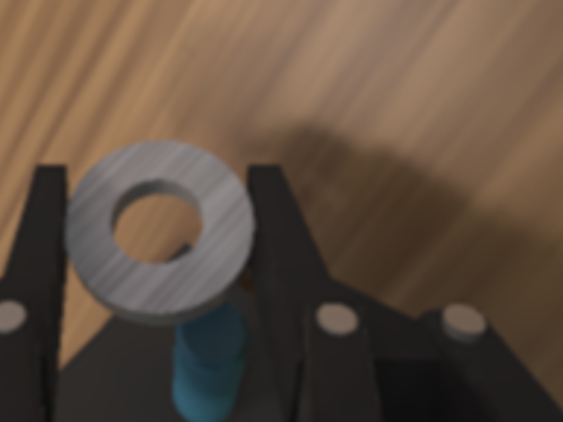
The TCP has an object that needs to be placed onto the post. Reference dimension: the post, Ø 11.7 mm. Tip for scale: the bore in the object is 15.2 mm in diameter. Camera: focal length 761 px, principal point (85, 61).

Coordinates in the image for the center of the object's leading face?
(159, 234)
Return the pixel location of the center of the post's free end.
(213, 331)
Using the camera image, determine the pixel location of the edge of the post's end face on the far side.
(214, 301)
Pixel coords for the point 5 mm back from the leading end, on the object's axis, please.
(156, 221)
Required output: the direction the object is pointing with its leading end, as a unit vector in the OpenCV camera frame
[0.16, 0.62, 0.77]
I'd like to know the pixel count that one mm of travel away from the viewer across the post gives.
6.3
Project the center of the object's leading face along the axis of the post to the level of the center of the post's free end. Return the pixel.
(159, 243)
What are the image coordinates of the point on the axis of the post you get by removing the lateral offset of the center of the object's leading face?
(214, 324)
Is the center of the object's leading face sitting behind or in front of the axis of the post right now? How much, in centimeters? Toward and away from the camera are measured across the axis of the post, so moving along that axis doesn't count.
1.40 cm behind
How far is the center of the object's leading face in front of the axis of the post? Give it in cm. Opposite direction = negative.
-1.40
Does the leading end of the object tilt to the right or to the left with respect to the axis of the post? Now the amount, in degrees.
5 degrees right
